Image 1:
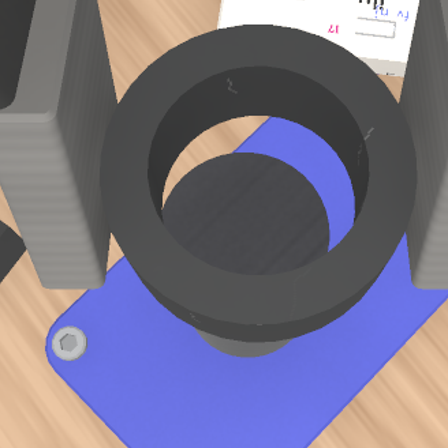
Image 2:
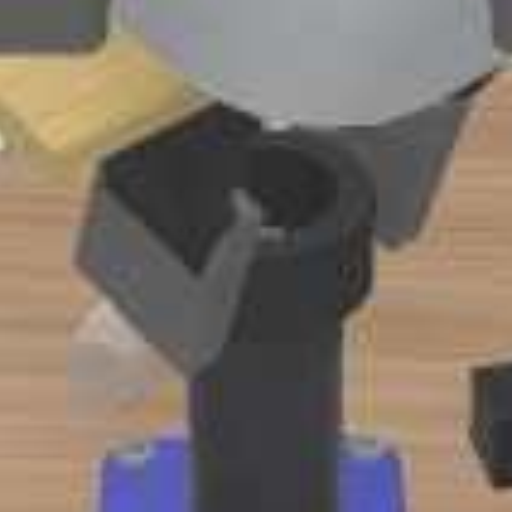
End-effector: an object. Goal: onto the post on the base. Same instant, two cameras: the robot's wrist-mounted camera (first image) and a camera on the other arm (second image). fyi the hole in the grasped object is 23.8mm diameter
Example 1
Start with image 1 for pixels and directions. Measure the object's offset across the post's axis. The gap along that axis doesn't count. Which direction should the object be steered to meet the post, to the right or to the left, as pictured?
It should be steered to the left.
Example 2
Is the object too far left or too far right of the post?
right
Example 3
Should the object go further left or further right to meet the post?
left
